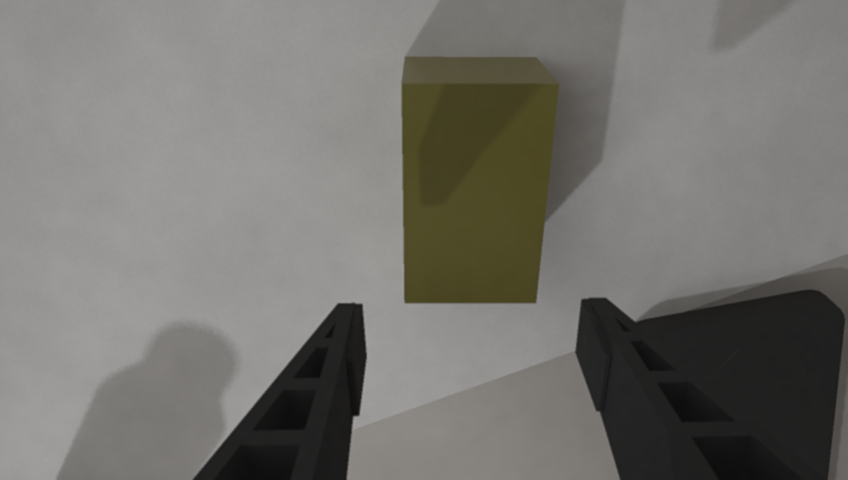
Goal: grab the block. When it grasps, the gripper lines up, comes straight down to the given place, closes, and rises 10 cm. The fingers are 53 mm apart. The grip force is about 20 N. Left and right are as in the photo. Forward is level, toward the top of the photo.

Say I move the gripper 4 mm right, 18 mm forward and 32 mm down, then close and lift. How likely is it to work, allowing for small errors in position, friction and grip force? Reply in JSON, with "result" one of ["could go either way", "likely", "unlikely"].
{"result": "could go either way"}
